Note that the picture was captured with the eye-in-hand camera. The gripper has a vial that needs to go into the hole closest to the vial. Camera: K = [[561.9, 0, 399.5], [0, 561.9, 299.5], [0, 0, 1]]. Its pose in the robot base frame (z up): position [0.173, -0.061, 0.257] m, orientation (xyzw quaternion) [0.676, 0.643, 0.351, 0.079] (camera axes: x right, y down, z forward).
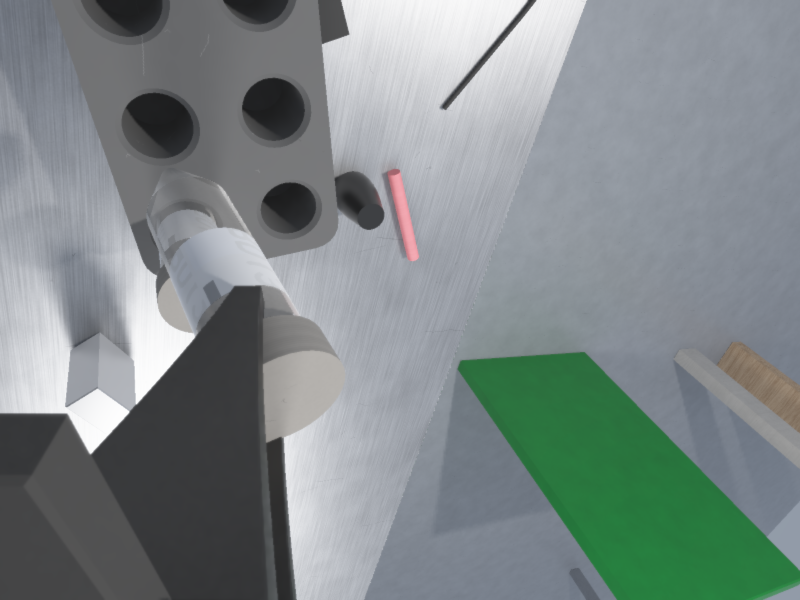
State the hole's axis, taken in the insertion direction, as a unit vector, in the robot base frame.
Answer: [0.00, 0.00, -1.00]

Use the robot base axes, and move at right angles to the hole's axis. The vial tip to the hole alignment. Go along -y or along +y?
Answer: -y

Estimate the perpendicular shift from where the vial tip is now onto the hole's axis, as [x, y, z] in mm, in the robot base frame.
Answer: [-0.1, -1.2, 0.0]

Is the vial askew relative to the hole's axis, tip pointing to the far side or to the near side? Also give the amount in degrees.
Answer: near side, 8 degrees

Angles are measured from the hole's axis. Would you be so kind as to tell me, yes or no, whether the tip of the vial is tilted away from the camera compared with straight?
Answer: No

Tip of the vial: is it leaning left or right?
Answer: Left.

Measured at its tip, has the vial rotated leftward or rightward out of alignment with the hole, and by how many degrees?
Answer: Leftward, 9°

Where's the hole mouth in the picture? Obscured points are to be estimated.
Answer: (158, 128)

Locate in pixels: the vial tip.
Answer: (171, 176)

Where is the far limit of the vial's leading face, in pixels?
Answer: (172, 184)

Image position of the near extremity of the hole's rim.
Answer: (152, 94)

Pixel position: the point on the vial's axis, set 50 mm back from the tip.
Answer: (224, 279)

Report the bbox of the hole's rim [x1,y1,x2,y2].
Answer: [121, 94, 193, 160]

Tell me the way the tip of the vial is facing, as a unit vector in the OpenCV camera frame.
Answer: [-0.50, -0.63, 0.59]

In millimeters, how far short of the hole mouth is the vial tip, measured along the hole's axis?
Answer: 42 mm

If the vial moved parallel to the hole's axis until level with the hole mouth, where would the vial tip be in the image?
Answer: (162, 128)

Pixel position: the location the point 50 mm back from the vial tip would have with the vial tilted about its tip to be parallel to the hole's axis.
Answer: (187, 262)
